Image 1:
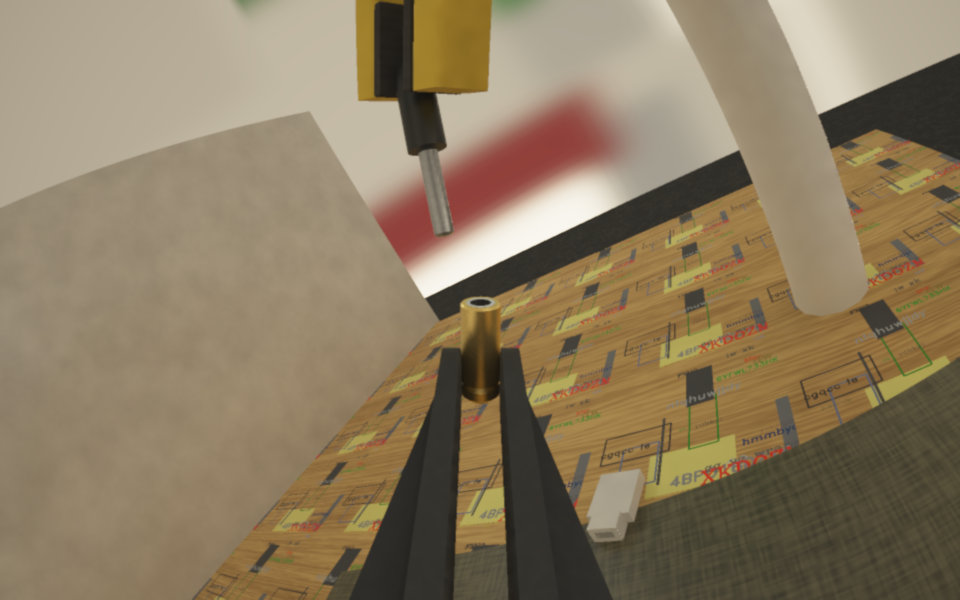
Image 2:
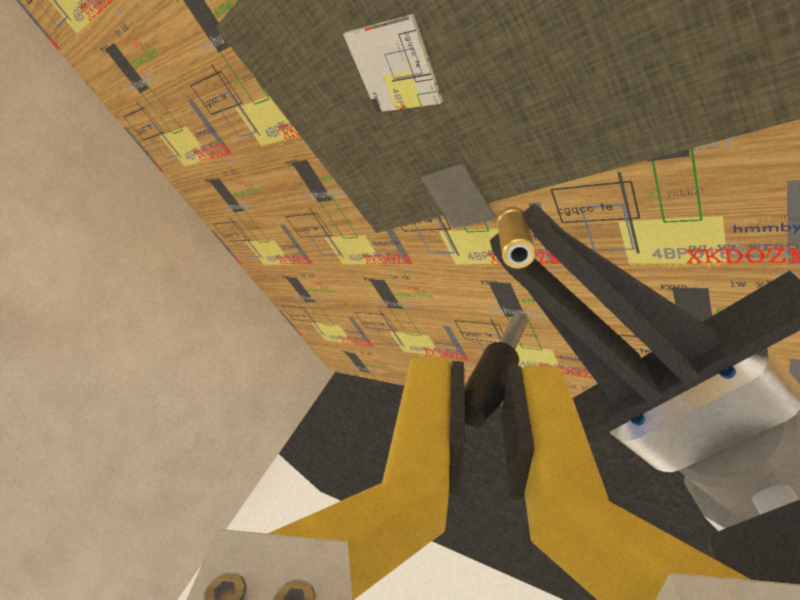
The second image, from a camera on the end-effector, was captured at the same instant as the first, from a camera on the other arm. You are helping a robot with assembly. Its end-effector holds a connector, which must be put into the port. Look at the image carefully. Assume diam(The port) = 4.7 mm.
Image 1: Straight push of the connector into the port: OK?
Not yet. Swing the connector's tail end 11 degrees to the right and 17 degrees nearer to the camera, pivoting on its tip. Move the connector 7.2 mm to the right and 6.3 mm further from the camera. Then guide it straight in.
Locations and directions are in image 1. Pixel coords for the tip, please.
[444, 236]
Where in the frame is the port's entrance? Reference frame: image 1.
[480, 302]
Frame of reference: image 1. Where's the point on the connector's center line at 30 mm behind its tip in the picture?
[416, 96]
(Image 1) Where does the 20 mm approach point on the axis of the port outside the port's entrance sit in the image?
[480, 211]
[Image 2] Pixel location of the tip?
[520, 318]
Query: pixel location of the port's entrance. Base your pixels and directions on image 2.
[519, 254]
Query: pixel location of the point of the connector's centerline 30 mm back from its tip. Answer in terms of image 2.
[485, 389]
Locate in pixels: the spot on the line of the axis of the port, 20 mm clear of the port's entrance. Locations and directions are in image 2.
[527, 294]
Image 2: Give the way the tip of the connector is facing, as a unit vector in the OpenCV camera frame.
[0.42, -0.45, 0.79]
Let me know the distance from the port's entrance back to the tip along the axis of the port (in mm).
16.1 mm
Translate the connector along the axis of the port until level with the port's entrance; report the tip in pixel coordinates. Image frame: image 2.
[514, 285]
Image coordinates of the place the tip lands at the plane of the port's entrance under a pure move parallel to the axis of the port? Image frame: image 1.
[446, 313]
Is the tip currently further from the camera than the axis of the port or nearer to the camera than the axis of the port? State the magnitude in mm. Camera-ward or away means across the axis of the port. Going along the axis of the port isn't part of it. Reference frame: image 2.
further, 9.2 mm
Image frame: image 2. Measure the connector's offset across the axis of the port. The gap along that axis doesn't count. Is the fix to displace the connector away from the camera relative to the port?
No
